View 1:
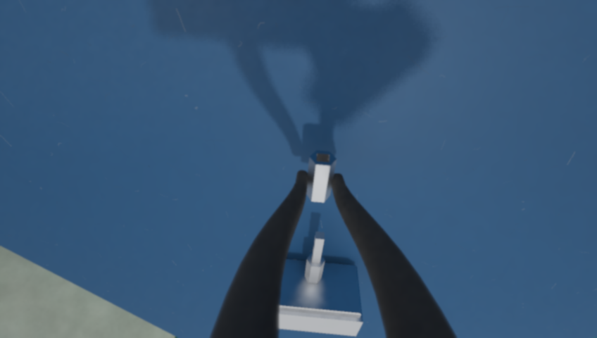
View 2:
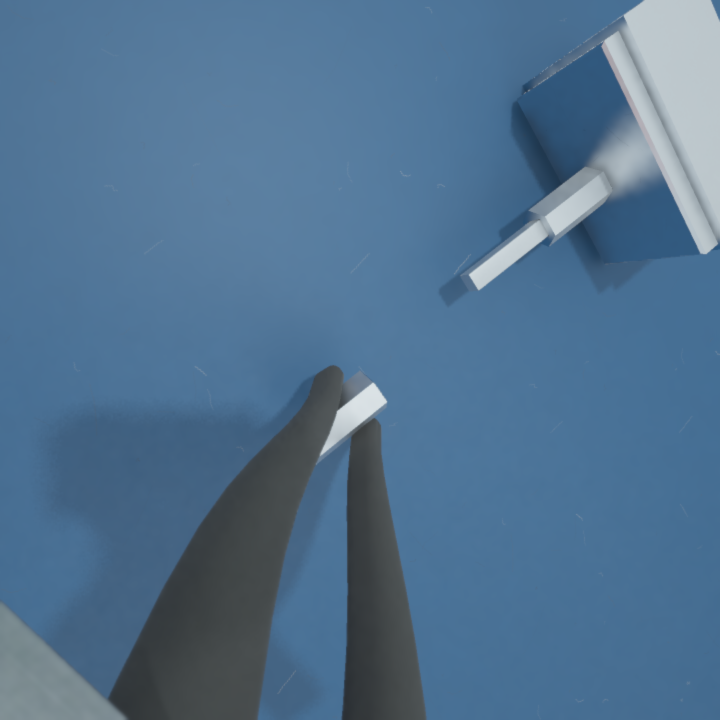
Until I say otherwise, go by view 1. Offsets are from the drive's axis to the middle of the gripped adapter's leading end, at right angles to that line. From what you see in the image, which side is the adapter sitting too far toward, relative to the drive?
The left
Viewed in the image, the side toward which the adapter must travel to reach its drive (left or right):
Right
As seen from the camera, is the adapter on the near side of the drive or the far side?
near
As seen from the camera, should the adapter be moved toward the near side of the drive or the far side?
far
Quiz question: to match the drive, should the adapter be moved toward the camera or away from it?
Away from it
